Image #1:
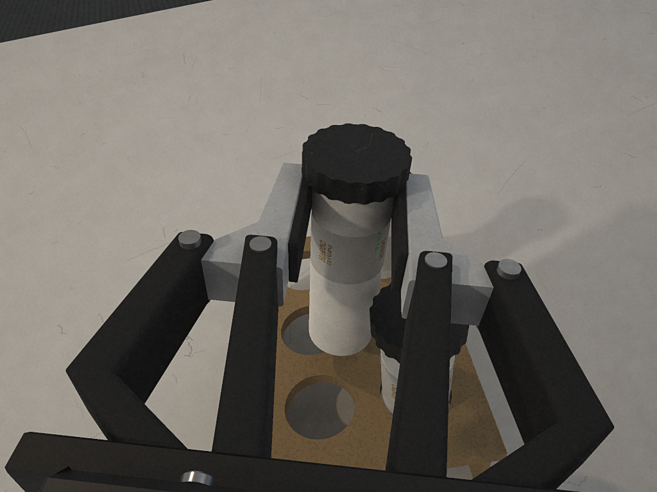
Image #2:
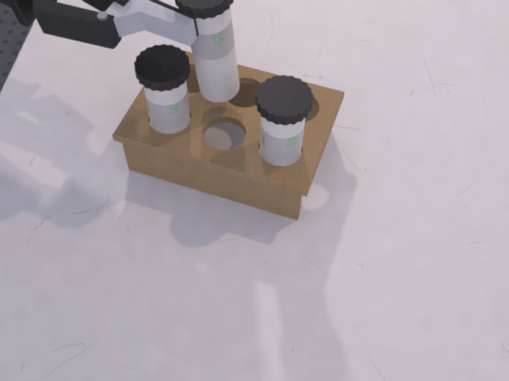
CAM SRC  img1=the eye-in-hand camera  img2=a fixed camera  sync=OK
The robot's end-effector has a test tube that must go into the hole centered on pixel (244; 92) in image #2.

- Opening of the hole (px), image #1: (311, 329)
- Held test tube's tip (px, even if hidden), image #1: (340, 330)
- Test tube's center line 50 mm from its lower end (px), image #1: (350, 222)
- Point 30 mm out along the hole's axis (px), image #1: (301, 274)
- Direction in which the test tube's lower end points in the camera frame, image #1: [-0.04, 0.73, 0.68]
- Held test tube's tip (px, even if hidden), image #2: (219, 87)
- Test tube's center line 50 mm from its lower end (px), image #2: (209, 23)
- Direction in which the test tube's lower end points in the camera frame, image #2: [0.05, 0.47, 0.88]
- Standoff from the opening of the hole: 10.2 mm
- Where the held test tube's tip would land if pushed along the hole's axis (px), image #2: (220, 100)
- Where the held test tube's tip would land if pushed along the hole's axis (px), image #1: (342, 348)
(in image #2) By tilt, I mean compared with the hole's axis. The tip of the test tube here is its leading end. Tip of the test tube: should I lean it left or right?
Left.
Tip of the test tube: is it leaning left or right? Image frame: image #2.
Right.
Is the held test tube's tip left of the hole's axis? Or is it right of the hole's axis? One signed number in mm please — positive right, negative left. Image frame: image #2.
-13.8
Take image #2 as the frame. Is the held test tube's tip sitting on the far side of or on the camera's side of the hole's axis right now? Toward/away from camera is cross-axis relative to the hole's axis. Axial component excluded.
Camera's side
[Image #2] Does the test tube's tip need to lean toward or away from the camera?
It needs to lean toward the camera.
